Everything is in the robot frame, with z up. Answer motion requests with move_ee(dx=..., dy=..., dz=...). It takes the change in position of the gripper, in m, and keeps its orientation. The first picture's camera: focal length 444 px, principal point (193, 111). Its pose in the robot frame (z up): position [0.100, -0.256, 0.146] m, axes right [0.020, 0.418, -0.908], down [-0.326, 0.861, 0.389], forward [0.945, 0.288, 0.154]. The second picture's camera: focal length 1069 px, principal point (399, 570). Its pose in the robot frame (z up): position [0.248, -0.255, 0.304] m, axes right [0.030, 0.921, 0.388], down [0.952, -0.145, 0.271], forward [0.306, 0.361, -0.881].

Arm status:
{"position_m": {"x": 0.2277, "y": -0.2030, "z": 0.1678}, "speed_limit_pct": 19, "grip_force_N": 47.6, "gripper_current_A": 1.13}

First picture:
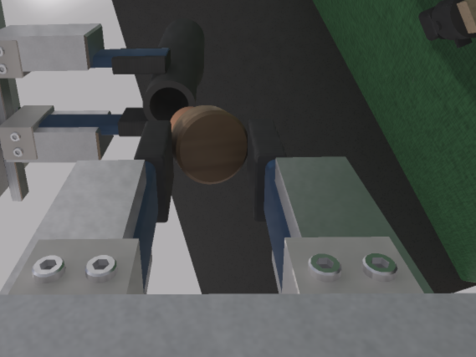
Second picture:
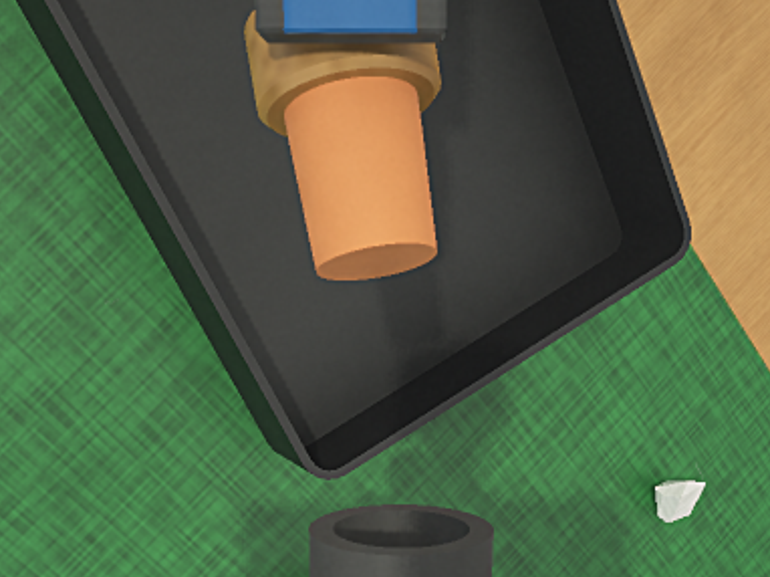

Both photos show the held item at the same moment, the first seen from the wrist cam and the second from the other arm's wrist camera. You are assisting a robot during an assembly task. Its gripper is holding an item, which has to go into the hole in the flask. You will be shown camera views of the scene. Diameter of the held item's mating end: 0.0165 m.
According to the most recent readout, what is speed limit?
19%

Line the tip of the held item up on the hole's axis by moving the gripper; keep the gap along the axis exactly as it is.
move_ee(dx=0.0002, dy=-0.0009, dz=0.0106)
